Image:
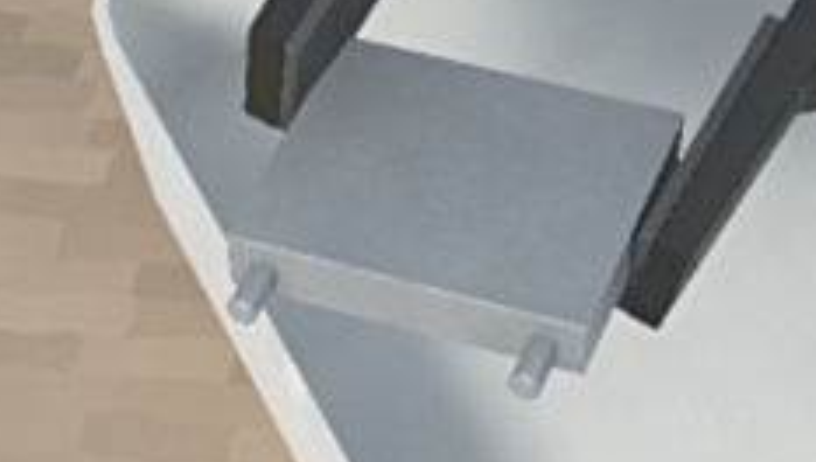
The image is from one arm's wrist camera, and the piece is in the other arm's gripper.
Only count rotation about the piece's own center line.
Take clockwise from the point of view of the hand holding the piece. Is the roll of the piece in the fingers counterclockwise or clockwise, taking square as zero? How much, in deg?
clockwise, 13°
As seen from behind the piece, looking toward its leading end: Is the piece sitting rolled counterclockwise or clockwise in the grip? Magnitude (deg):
clockwise, 13°
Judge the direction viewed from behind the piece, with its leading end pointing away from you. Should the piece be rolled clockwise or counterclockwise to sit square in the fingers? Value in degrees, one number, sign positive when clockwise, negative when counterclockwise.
-13
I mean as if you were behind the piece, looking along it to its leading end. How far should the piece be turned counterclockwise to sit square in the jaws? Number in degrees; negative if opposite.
13
